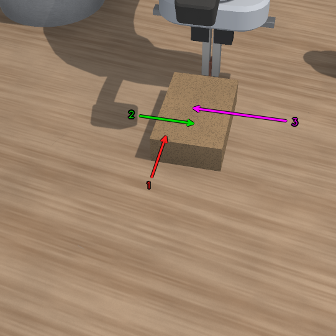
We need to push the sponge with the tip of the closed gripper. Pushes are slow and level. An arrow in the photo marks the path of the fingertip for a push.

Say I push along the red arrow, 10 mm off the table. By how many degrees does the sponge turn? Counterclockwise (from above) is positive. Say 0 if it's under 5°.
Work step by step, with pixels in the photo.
The push goes from (151, 177) to (165, 136).
In the photo, it goes mostly up.
The center of mass is at (196, 119).
The push's line passes left of the center of mass.
Pushing up, left of the center of mass, turns it clockwise.
Answer: -9
